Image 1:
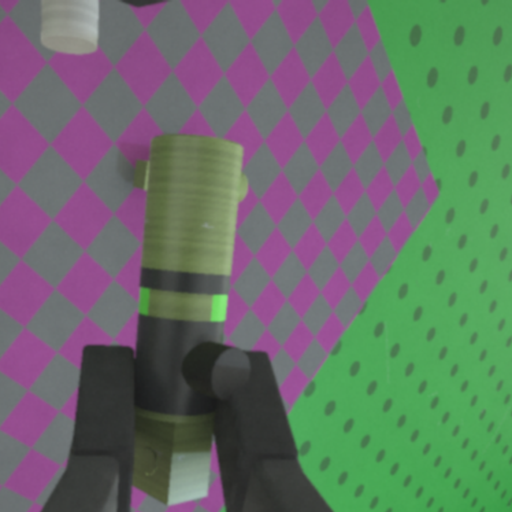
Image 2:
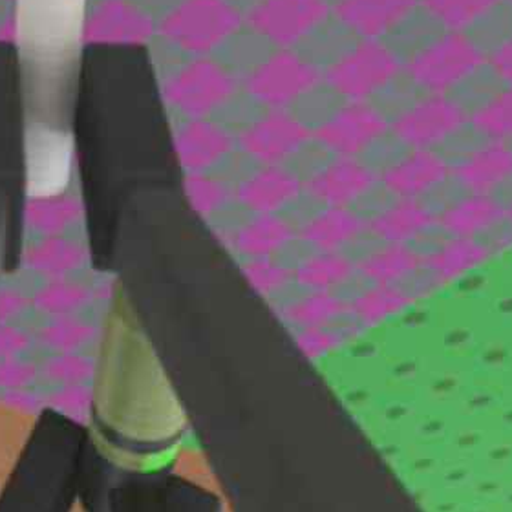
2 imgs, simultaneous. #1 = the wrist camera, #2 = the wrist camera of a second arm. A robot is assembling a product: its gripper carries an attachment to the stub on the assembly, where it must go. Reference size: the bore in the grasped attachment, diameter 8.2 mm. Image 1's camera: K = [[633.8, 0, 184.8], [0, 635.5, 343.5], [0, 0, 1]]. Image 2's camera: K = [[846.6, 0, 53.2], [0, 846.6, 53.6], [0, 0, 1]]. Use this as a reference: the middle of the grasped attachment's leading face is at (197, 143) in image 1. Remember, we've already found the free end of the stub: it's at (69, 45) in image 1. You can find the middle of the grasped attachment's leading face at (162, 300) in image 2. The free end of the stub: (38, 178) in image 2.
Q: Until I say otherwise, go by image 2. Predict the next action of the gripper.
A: Move the attachment 17.4 mm to the left and 6.4 mm further from the camera. Then guide it straight on.
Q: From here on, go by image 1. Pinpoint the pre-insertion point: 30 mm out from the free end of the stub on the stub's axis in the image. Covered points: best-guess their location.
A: (63, 264)
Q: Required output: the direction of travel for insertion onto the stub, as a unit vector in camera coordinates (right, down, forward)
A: [0.05, -0.99, -0.14]
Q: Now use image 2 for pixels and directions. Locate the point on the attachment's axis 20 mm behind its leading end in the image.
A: (139, 404)
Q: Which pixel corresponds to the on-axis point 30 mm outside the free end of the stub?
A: (26, 345)
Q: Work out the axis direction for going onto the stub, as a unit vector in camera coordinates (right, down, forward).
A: [0.07, -0.88, -0.48]
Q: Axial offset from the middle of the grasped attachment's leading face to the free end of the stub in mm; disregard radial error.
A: 11.6 mm
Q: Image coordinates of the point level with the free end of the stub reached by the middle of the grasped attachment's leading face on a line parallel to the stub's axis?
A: (174, 228)
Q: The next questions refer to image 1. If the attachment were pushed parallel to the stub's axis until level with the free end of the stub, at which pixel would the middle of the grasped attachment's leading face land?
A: (201, 58)
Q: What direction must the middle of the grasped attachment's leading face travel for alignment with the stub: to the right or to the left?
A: left
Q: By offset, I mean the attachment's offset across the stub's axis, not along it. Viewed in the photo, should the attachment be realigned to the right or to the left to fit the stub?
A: Left
